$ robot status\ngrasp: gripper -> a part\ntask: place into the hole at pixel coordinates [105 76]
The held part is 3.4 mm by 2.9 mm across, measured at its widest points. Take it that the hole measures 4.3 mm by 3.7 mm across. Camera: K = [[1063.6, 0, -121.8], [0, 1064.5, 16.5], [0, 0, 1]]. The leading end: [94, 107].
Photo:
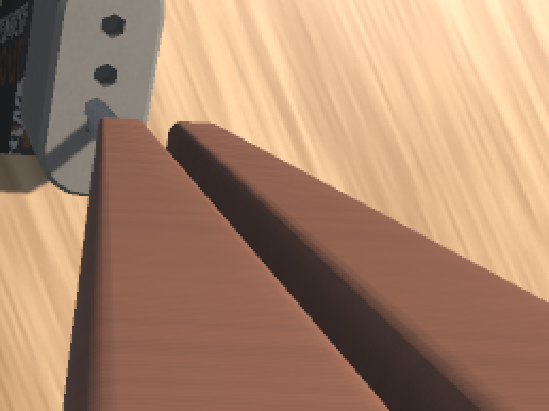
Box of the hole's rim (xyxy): [93, 64, 117, 88]
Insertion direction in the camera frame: [-0.03, -0.29, 0.96]
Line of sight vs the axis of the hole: 24°

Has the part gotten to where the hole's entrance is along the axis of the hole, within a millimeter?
No
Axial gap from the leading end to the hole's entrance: 14.5 mm
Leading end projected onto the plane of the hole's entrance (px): [73, 73]

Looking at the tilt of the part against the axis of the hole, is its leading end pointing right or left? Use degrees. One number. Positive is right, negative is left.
-5

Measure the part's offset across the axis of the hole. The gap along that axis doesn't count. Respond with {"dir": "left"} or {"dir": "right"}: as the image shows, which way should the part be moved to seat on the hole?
{"dir": "right"}

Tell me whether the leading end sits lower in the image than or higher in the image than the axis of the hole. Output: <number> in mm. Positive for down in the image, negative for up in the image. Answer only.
-0.4

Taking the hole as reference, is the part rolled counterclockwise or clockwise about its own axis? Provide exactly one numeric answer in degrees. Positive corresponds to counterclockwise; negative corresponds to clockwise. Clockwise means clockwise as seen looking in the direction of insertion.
1
